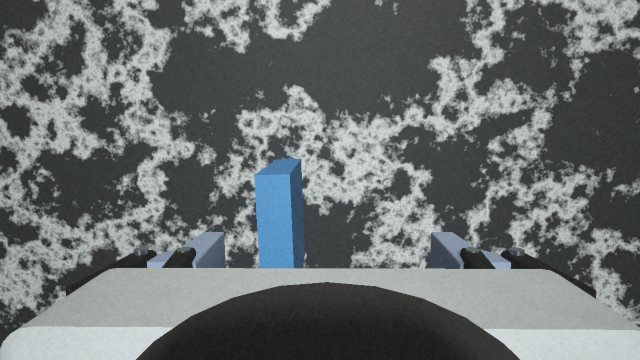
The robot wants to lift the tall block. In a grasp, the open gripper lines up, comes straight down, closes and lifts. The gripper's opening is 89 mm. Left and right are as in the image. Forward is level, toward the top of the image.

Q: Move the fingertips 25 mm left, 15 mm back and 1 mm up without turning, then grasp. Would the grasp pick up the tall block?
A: No.
